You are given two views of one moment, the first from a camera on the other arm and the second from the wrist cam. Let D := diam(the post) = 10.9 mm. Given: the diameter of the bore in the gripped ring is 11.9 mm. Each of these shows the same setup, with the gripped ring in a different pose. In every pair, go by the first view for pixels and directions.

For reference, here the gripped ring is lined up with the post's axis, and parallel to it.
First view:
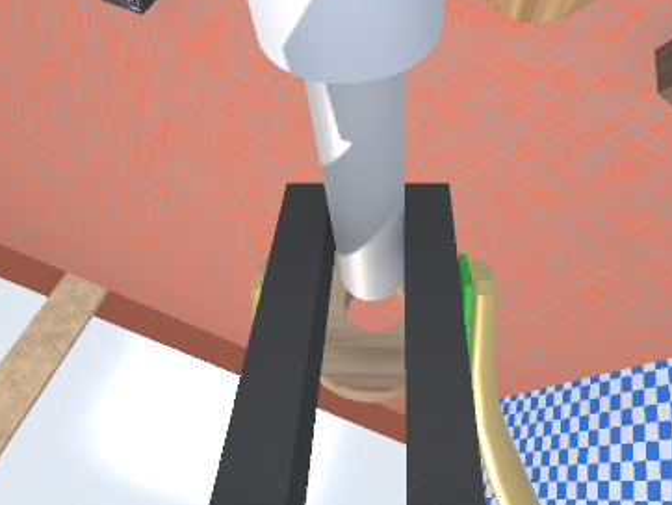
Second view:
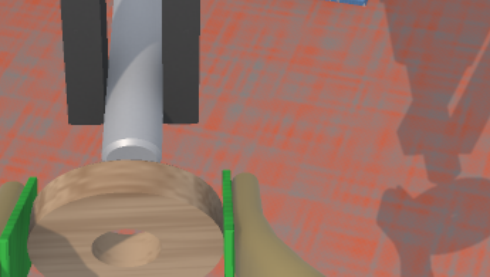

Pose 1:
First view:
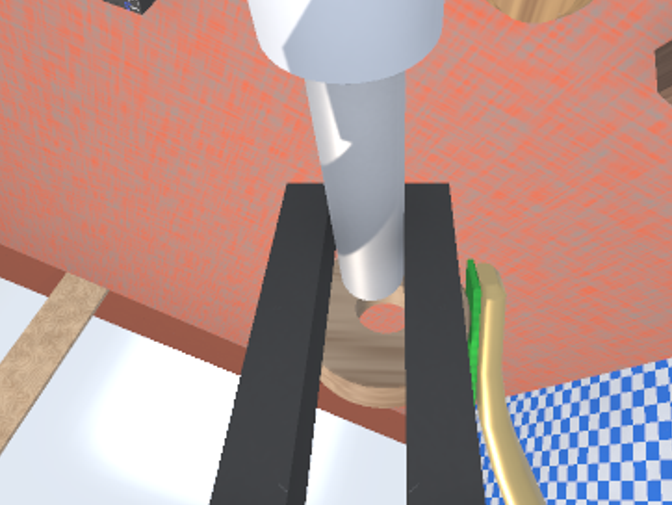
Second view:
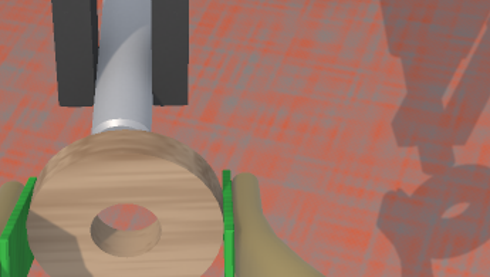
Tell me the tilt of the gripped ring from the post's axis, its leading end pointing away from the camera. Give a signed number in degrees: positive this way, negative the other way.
15

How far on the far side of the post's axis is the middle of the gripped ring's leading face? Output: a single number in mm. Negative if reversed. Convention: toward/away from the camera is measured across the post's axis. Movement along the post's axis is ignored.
0
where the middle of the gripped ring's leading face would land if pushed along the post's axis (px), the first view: (384, 274)
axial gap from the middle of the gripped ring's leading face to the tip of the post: 14 mm

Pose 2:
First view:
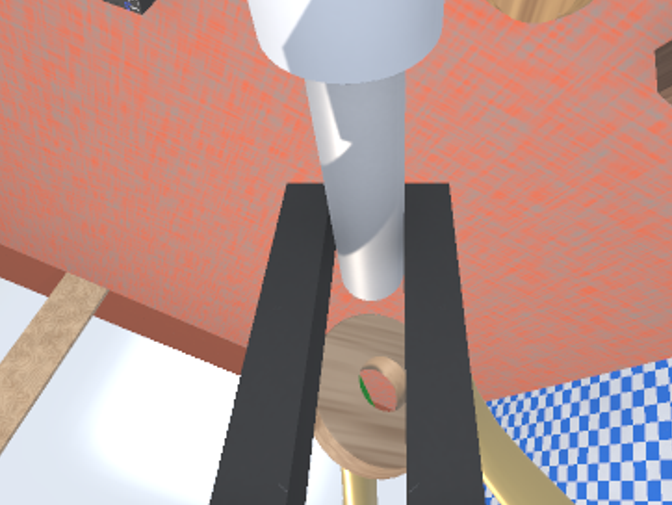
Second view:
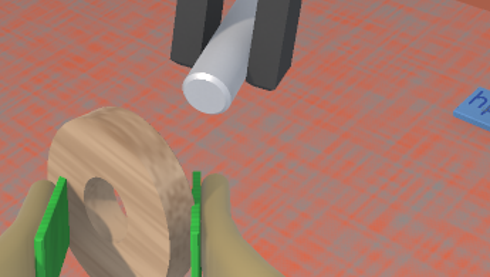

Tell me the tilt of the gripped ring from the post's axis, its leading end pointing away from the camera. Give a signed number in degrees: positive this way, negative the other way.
7

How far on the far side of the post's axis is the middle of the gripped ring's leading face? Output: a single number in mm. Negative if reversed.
-8
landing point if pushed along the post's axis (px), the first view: (379, 316)
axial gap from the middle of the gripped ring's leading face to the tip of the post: 37 mm

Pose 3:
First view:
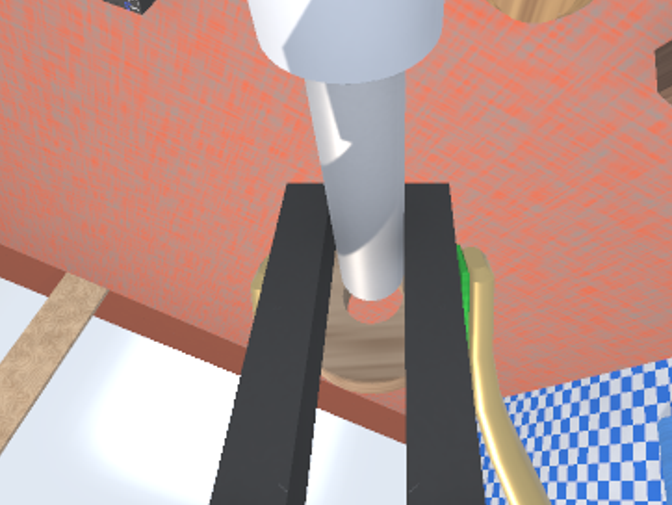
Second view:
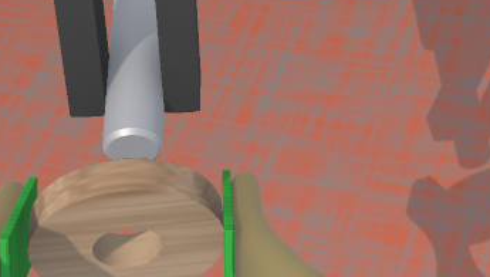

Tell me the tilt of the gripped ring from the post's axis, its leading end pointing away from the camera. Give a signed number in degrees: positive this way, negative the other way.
1

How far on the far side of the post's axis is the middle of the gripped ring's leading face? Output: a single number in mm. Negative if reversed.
2
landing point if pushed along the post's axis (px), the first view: (370, 263)
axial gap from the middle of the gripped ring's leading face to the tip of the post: 12 mm
